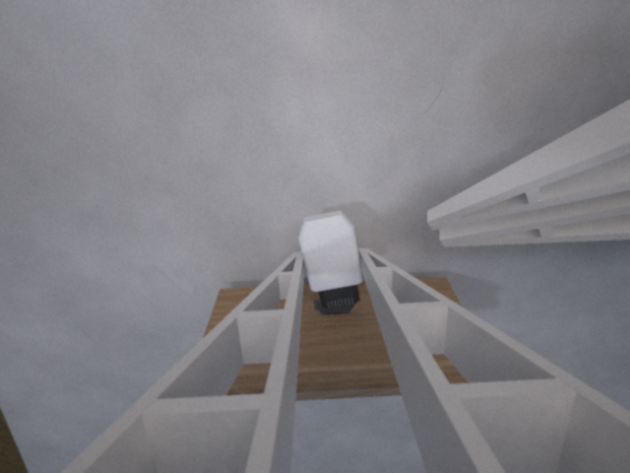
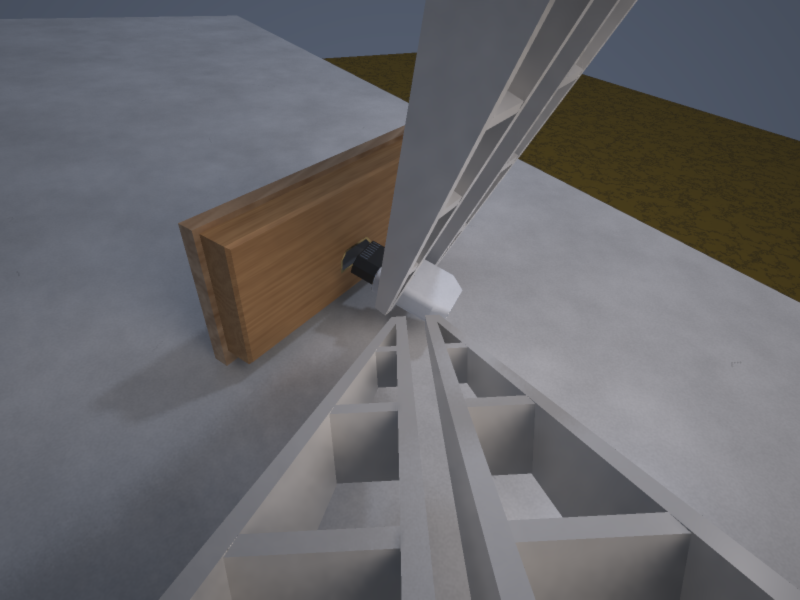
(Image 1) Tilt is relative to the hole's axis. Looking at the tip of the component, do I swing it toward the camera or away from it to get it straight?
Away

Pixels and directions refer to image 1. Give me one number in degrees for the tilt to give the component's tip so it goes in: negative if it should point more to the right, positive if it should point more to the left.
+10°

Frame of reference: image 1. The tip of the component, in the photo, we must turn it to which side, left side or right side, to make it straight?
left

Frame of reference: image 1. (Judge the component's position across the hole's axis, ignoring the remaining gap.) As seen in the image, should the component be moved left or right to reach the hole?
Left

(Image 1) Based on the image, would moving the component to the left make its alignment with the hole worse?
No

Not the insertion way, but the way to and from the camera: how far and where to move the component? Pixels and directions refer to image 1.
2.8 mm farther from the camera

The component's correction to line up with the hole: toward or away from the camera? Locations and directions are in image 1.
Away

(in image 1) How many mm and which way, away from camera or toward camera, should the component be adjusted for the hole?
2.8 mm away from the camera.
